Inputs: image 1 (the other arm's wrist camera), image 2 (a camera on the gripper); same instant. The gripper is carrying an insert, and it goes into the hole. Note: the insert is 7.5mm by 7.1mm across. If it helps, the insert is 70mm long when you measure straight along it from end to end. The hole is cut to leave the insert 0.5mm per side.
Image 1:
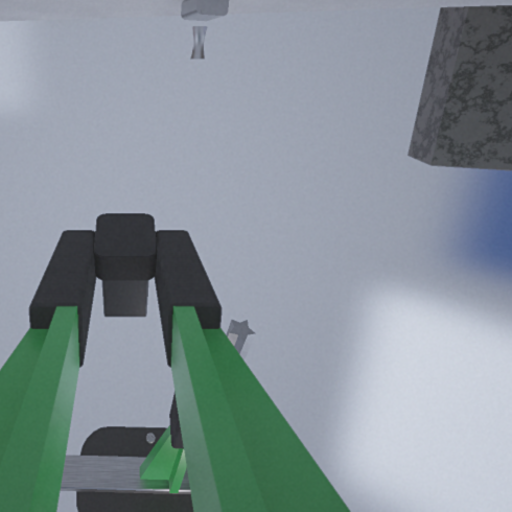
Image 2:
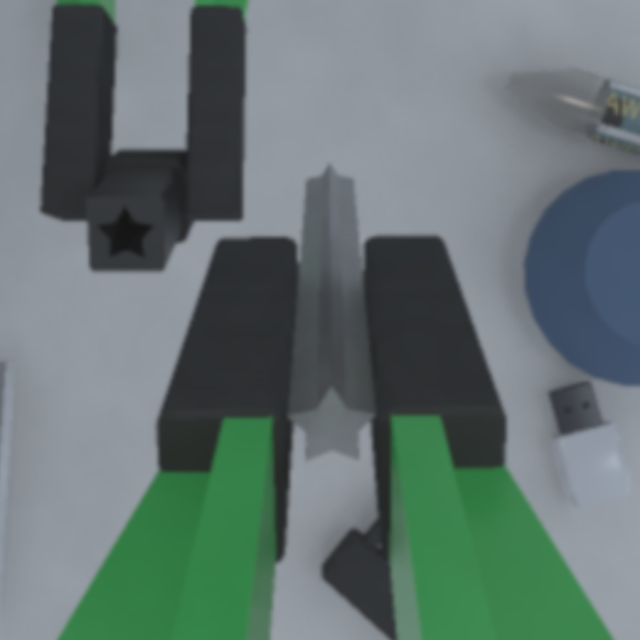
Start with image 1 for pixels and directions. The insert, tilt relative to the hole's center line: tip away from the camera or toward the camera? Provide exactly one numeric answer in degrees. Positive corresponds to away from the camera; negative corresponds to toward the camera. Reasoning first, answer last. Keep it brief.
Tip at (241, 329)
10 mm back along its center line: (234, 347)
If it were straight, that would be at (235, 348)
The difference has a component of 0.6 px away from the camera
At about 3.02 px/mm, that's 0.6 / 3.02 = 0.2 mm
Its back end leans asin(0.2 / 10) = 1° that way, so its tip points toward the camera
=> -1
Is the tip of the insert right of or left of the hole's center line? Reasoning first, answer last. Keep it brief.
Tip at (241, 329), hole at (125, 298)
Gap along the axis ≈ 2.1 mm
Pushed straight in, it lands at (243, 325)
Its miss has a component of 120.6 px right
Scale that way ≈ 3.54 px/mm
Offset = 120.6 / 3.54 = 34.1 mm
=> Right
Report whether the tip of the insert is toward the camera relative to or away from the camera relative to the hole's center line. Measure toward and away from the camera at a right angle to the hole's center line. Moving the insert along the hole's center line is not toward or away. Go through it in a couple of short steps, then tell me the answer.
Image 1: tip at (241, 329), hole at (125, 298)
Image 2: tip at (329, 185), hole at (126, 234)
Let g be the gap along the axis, d the offset away from image 1's camera, and s the offset to the right in image 1
s ≈ 34.1 mm
In image 1 it looks 8.4 mm out along the axis: 0.59 g - 0.78 d + 0.19 s = 8.4
In image 2 it looks -22.4 mm out along the axis: 0.37 g + 0.65 d - 0.67 s = -22.4
Solving: g = 2.4 mm, d = -0.7 mm
=> Toward
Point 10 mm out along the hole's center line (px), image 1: (125, 318)
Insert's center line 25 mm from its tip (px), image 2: (330, 241)
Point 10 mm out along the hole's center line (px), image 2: (112, 255)
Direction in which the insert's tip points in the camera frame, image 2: [-0.02, -0.25, 0.97]
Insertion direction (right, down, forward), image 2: [-0.03, -0.23, 0.97]
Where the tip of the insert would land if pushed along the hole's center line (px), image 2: (329, 182)
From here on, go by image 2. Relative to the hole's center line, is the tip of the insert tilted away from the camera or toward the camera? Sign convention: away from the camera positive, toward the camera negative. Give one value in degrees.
-2
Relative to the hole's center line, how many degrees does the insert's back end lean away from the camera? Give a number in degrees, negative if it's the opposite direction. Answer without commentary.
2
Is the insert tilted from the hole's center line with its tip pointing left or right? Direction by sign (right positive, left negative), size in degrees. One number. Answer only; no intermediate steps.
0
